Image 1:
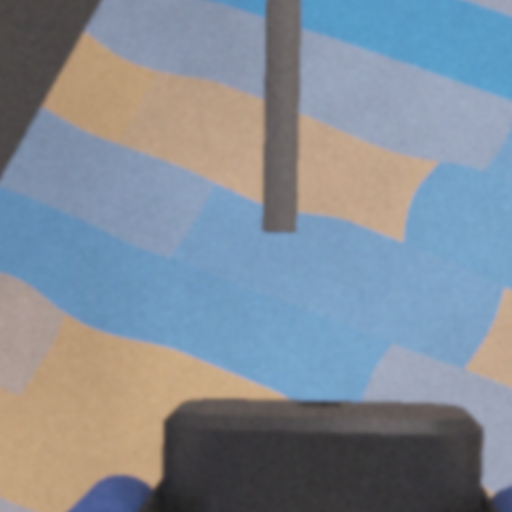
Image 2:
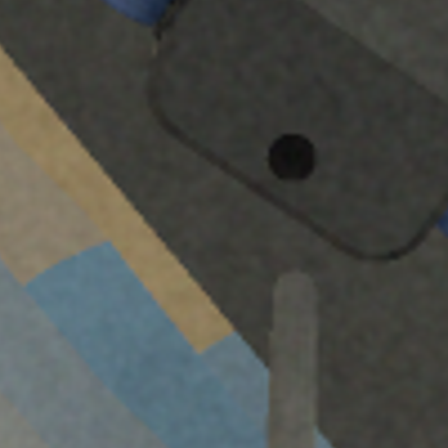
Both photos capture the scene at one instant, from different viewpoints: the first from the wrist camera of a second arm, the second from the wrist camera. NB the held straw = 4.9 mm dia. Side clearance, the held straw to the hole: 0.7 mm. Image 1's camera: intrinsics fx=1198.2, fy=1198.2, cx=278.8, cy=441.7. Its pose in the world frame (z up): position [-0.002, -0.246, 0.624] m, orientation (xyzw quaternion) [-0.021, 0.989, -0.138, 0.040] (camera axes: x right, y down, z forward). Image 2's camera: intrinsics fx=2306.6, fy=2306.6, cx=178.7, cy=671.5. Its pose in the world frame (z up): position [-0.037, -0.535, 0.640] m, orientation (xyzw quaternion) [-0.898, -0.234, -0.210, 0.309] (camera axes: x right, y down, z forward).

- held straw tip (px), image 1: [279, 232]
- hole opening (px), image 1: [319, 404]
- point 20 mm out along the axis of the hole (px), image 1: [322, 255]
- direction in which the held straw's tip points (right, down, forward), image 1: [-0.02, 0.99, 0.14]
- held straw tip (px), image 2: [294, 291]
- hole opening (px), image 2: [292, 158]
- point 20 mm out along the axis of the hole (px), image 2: [290, 201]
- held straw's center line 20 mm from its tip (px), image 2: [293, 346]
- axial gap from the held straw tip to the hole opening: 23.3 mm
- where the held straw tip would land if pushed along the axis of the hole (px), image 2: [296, 235]
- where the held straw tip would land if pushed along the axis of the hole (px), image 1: [276, 397]
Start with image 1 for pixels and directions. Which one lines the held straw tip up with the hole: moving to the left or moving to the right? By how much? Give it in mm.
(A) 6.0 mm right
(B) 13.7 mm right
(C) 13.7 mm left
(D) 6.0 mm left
A
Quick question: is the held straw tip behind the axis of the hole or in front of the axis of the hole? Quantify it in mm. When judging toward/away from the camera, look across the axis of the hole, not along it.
8.0 mm behind
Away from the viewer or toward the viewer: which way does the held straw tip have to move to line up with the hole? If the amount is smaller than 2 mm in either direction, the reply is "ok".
toward
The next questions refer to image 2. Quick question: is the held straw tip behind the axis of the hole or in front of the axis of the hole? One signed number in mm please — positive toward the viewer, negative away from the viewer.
-10.0
